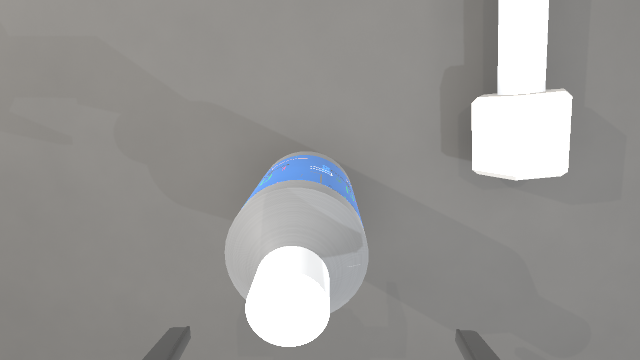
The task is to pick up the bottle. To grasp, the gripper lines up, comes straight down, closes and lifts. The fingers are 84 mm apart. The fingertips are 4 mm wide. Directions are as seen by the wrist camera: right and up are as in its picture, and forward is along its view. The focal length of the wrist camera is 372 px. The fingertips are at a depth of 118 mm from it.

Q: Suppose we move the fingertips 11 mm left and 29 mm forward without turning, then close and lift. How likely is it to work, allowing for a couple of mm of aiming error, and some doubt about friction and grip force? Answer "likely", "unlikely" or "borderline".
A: borderline

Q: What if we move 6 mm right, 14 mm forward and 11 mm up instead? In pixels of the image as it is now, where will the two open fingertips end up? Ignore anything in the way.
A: [221, 285] and [457, 288]

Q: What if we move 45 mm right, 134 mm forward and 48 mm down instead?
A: [325, 322] and [450, 323]
